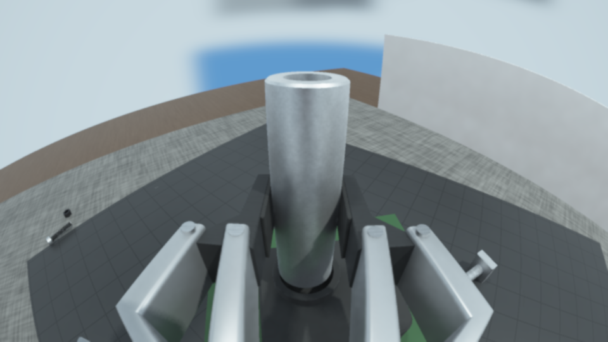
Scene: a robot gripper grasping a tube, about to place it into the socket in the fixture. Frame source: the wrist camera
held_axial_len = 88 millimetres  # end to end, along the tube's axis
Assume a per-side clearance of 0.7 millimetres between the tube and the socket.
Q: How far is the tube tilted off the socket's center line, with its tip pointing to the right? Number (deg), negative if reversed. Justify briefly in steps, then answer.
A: Tip at x=305, y=266
50 mm back along its center line: x=306, y=181
If it were straight, that would be at x=305, y=185
The difference has a component of 1.2 px to the right
At about 2.74 px/mm, that's 1.2 / 2.74 = 0.4 mm
Its back end leans asin(0.4 / 50) = 0° that way
Answer: 0
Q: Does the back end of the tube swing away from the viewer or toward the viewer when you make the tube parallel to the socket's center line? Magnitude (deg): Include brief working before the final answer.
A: Tip at x=305, y=266
50 mm back along its center line: x=306, y=181
If it were straight, that would be at x=305, y=185
The difference has a component of 4.0 px away from the viewer
At about 1.62 px/mm, that's 4.0 / 1.62 = 2.5 mm
Its back end leans asin(2.5 / 50) = 3° that way, so its tip points toward the viewer
Answer: toward, 3°
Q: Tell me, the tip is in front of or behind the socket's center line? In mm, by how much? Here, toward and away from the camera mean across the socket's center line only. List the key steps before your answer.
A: Tip at x=305, y=266, socket at x=306, y=270
Gap along the axis ≈ 3.9 mm
Pushed straight in, it lands at x=305, y=270
Its miss has a component of 0.1 px away from the viewer
Scale that way ≈ 1.6 px/mm
Offset = 0.1 / 1.6 = 0.1 mm
Answer: behind, 0.1 mm
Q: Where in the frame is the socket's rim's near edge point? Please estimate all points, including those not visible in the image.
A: x=306, y=294
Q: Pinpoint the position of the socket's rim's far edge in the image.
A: x=306, y=249
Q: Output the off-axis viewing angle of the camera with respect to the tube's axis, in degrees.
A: 38°
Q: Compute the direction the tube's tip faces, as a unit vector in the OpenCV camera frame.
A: [-0.01, 0.86, 0.51]
